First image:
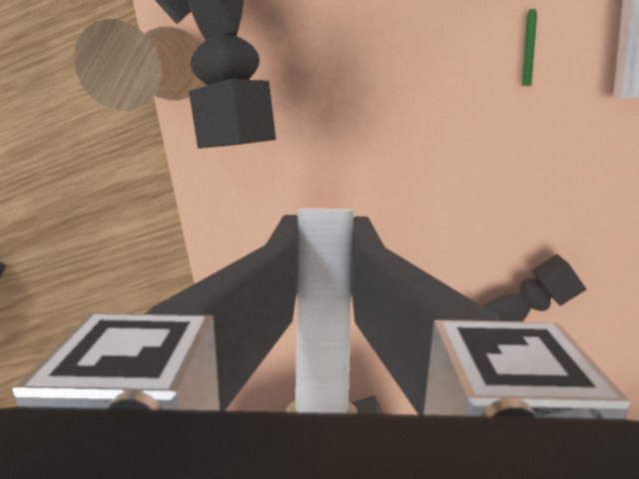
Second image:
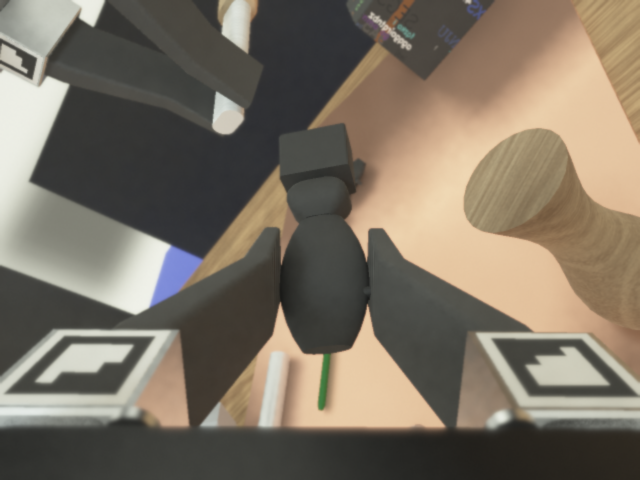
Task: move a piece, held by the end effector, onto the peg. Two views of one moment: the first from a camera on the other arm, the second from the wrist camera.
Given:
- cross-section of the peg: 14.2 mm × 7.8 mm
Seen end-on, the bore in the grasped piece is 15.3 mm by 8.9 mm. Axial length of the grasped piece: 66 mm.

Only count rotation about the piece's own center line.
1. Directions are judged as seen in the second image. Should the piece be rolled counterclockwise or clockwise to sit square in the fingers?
Clockwise

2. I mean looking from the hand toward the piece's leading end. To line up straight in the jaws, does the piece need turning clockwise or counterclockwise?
Clockwise

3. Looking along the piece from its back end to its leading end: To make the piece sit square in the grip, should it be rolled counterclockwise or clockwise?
Clockwise
